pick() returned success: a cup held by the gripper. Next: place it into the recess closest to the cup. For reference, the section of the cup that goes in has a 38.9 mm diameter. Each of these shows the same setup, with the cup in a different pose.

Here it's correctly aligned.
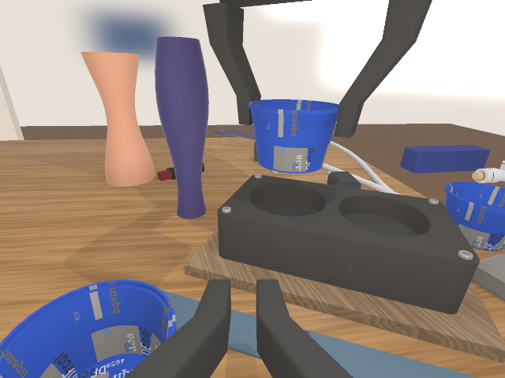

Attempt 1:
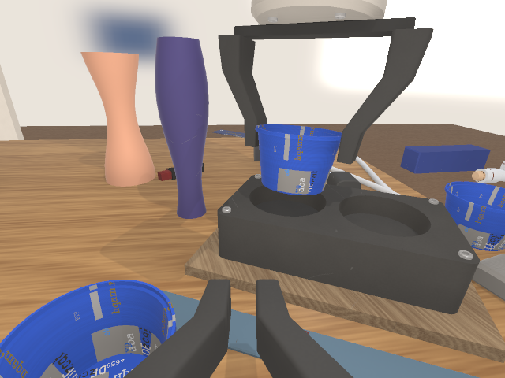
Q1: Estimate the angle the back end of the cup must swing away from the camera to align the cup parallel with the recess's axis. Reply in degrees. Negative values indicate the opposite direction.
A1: -5
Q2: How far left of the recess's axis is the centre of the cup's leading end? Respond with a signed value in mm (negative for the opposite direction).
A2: -2.6
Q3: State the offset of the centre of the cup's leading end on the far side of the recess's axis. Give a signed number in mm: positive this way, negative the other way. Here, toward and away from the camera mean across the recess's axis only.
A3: 0.7
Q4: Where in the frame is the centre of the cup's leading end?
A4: [292, 184]
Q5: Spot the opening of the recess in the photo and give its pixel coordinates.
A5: [287, 197]
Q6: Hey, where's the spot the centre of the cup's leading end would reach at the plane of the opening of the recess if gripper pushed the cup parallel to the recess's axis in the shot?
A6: [291, 197]
